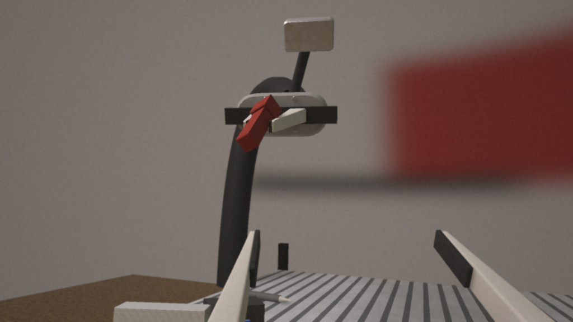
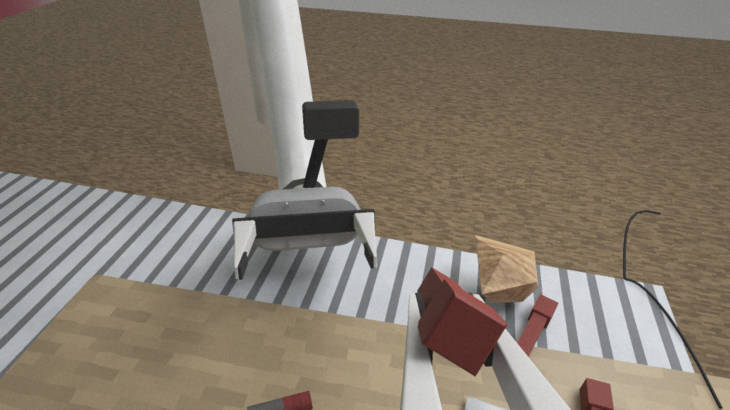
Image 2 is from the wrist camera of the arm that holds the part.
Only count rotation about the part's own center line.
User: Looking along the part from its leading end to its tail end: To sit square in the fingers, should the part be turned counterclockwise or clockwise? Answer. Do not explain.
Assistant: clockwise

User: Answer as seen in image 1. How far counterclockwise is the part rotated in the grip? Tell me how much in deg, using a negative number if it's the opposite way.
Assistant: 31.0

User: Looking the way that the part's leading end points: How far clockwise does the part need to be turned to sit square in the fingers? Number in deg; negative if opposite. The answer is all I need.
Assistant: -31.0
